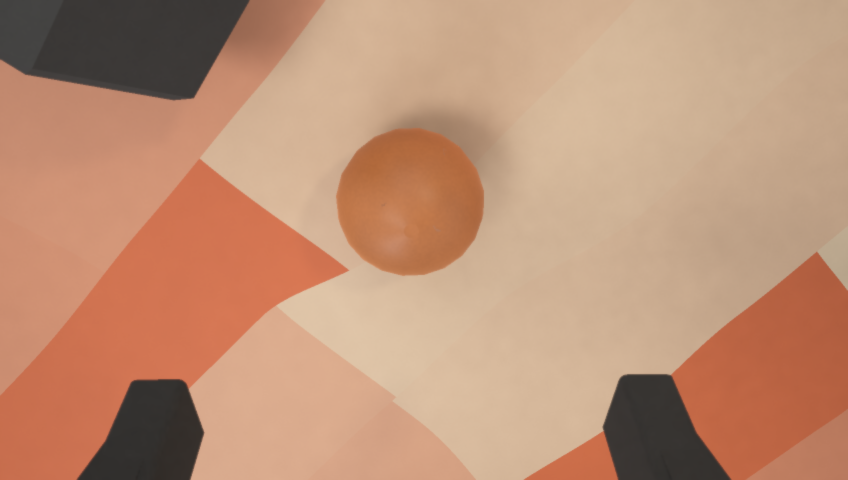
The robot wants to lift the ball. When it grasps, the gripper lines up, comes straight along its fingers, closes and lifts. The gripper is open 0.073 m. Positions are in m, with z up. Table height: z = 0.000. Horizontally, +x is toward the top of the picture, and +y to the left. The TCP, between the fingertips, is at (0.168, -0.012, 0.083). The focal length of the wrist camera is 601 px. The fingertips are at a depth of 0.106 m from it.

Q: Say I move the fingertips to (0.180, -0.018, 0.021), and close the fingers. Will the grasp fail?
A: No.
